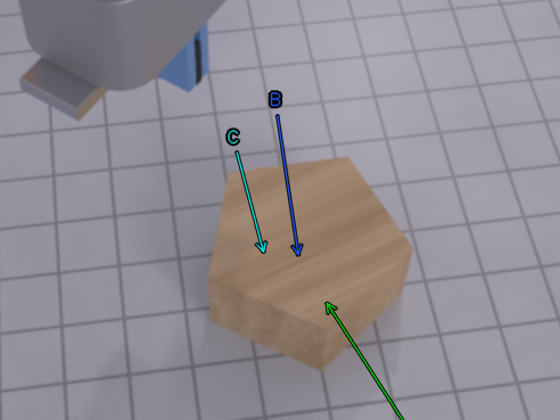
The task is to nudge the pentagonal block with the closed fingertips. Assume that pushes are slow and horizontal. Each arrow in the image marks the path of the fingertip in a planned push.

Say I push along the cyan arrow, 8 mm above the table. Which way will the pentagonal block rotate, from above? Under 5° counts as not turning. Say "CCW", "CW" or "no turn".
CCW
